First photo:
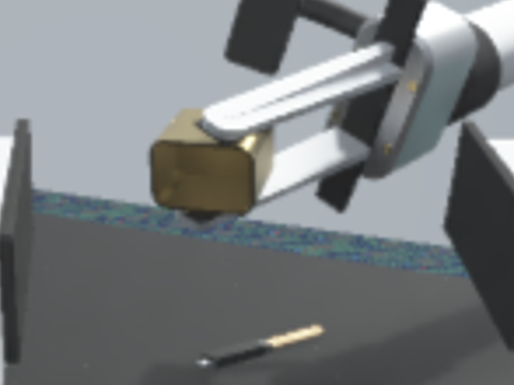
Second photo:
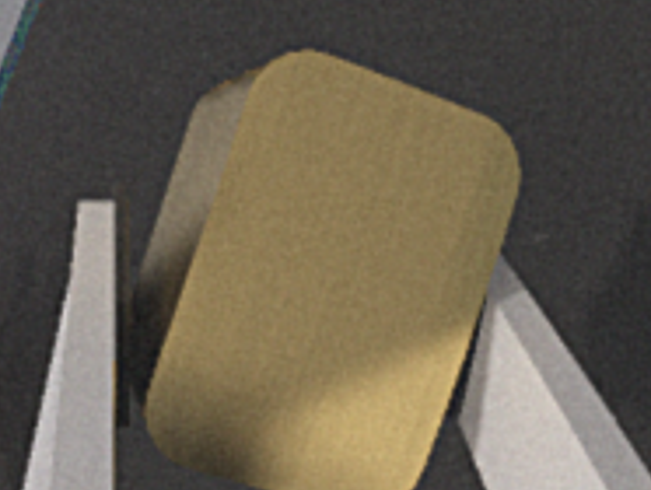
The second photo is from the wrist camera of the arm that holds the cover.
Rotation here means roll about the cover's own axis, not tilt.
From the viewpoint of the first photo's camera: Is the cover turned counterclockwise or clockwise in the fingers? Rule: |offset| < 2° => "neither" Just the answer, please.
Counterclockwise
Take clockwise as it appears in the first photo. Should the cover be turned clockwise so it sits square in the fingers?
Yes
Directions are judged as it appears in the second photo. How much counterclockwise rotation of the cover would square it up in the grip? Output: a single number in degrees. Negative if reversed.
18.5
